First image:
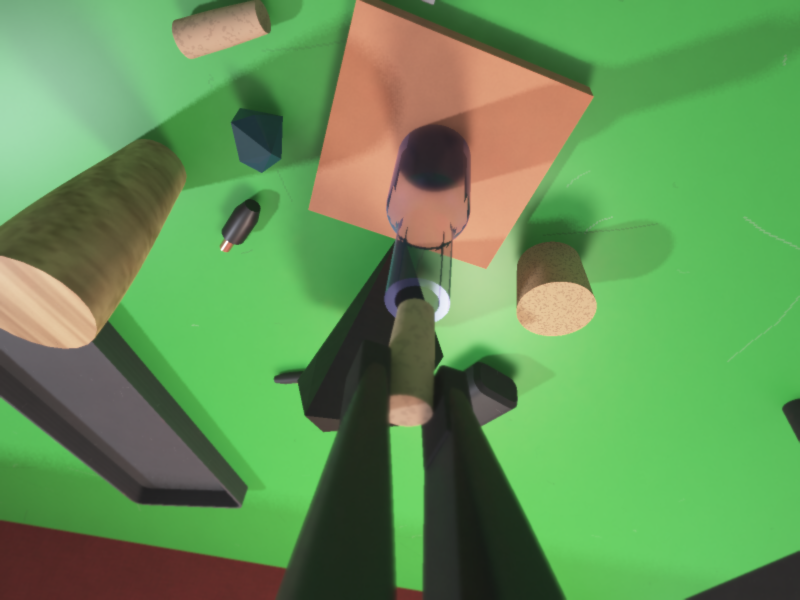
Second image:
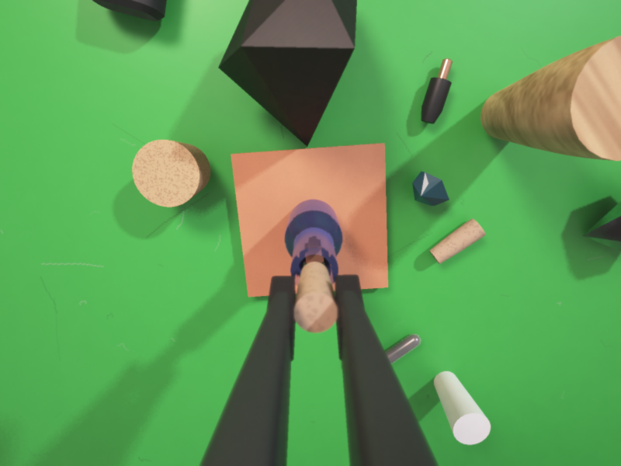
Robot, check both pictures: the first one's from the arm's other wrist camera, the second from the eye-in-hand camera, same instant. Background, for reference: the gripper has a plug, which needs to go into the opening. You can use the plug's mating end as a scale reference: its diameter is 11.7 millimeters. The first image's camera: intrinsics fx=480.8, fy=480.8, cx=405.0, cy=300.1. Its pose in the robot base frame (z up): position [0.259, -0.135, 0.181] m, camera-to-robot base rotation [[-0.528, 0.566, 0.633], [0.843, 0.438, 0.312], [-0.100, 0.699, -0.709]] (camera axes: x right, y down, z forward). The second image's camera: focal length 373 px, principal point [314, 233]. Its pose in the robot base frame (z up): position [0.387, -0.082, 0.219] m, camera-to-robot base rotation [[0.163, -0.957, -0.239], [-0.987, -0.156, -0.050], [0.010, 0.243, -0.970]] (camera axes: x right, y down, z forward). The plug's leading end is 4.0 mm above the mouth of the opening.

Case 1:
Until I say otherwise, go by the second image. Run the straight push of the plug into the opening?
Yes. It's lined up and straight, so slide it straight in.
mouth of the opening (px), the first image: [417, 302]
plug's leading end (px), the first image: [416, 312]
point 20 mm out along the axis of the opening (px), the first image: [410, 359]
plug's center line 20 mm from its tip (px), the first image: [409, 372]
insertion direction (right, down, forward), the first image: [0.10, -0.70, 0.71]
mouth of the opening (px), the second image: [314, 270]
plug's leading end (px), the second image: [314, 274]
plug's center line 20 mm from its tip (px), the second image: [315, 297]
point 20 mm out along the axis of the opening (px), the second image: [315, 291]
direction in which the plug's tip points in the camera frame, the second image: [-0.01, -0.24, 0.97]
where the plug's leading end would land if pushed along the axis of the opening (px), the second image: [314, 271]
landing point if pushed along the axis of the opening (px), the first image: [417, 301]
